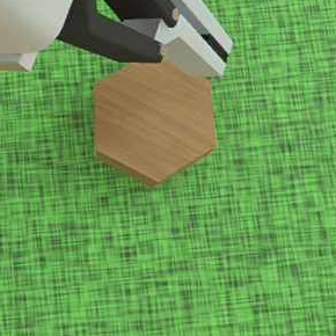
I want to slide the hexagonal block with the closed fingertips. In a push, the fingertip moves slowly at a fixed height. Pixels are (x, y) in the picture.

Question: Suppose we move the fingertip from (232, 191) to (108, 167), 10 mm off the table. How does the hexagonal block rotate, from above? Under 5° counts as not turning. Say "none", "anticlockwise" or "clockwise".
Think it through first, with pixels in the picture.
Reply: In the picture, it goes mostly left.
The center of mass is at (151, 120).
The push's line passes below the center of mass.
Pushing left, below the center of mass, turns it clockwise.
Answer: clockwise
